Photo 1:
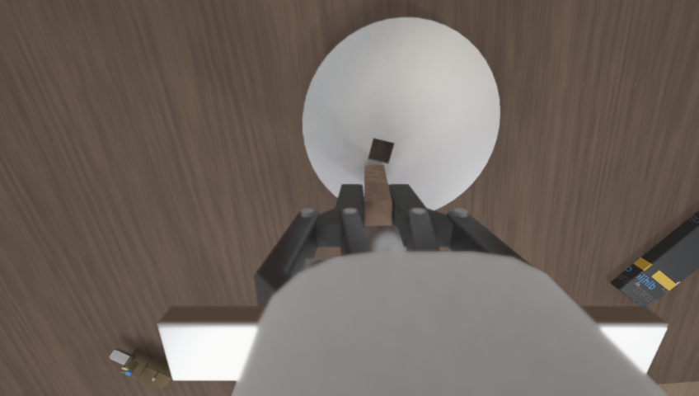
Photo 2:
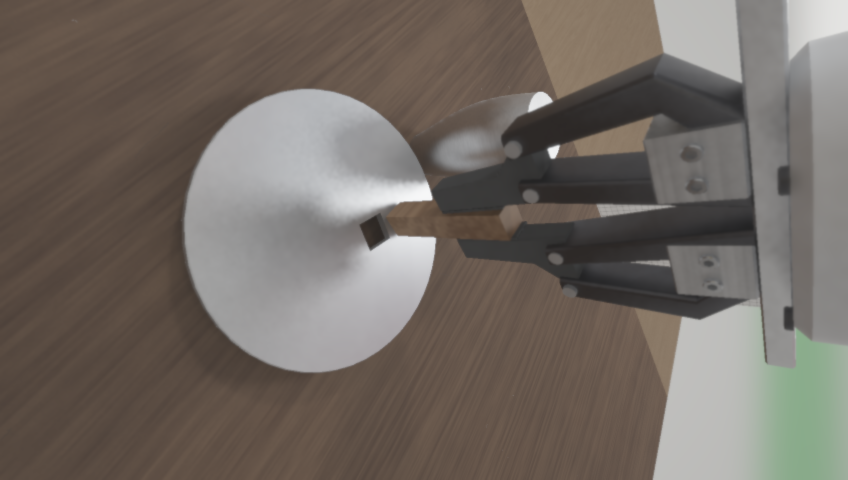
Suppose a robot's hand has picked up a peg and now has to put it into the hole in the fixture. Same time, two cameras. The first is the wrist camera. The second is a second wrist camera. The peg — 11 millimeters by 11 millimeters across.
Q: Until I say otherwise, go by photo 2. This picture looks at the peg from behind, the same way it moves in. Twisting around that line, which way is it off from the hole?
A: Counterclockwise.
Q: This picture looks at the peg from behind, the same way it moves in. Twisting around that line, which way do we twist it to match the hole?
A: Clockwise.
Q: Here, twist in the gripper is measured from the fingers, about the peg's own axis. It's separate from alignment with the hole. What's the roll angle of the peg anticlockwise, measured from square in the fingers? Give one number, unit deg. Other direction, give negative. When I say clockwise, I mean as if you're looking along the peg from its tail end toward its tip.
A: +2
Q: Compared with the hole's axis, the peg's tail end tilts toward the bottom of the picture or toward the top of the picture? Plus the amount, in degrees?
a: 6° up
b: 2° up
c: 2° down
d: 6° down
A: c
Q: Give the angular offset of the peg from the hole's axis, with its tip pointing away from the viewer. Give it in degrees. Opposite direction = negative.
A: -1
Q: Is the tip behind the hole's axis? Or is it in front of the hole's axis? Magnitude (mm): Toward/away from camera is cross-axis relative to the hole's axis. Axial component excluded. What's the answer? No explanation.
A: 12.9 mm behind
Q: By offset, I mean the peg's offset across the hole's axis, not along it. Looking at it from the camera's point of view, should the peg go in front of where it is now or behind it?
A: front
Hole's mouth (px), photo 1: (381, 151)
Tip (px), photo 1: (374, 174)
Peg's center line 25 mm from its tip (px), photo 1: (375, 188)
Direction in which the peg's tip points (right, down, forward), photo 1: [0.05, -0.35, 0.94]
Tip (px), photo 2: (398, 218)
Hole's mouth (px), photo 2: (375, 231)
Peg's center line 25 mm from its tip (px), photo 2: (441, 218)
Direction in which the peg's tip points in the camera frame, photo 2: [-0.73, -0.03, 0.69]
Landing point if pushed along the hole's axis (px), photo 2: (397, 218)
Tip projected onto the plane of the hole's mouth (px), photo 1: (374, 174)
